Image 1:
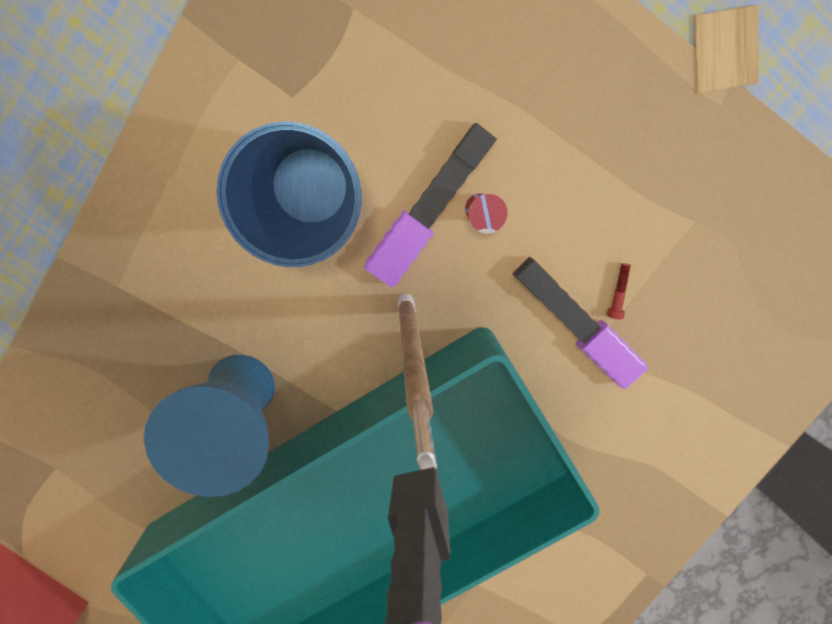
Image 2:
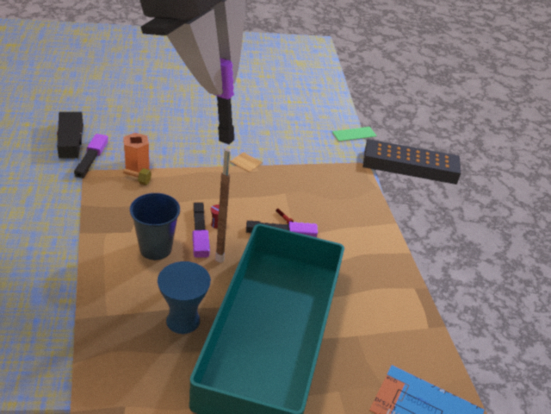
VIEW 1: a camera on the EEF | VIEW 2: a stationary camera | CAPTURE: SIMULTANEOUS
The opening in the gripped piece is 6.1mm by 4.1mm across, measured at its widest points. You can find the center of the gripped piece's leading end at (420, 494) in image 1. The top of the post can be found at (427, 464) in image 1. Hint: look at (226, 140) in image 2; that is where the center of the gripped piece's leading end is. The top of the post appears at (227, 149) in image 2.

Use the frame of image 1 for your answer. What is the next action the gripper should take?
Tilt the gripped piece's tail end 4 degrees right and 5 degrees away from the camera, pivoting on its leading end. Turn it 3 degrees counterclockwise, as seen from its tail end. Shift the gripped piece 2.1 mm right. Then push it straight on.
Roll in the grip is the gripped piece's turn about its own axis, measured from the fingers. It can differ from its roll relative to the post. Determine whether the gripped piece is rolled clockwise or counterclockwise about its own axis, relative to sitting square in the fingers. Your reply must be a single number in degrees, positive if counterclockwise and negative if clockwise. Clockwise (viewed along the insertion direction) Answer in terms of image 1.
0
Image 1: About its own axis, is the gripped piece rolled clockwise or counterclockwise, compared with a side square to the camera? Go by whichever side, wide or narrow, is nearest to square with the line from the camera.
counterclockwise
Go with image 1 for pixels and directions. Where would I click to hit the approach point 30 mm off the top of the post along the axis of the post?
(439, 556)
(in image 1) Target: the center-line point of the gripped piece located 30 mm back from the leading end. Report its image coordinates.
(416, 594)
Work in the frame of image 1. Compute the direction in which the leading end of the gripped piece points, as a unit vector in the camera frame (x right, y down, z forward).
[0.03, -0.19, 0.98]
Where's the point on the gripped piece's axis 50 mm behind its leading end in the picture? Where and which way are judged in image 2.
(223, 90)
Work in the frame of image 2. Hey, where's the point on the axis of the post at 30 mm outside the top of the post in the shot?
(229, 120)
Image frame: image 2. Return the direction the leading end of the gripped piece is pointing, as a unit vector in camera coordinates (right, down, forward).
[0.01, 0.77, 0.64]
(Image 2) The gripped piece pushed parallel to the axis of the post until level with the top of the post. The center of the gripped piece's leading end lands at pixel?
(226, 150)
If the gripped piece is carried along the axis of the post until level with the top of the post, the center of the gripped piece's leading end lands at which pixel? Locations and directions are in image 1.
(418, 467)
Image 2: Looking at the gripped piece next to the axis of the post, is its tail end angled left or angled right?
left
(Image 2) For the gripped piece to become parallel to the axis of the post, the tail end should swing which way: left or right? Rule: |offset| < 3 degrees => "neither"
right
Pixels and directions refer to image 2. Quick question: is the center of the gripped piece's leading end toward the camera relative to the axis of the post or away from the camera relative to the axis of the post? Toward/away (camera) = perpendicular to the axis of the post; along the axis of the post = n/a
toward
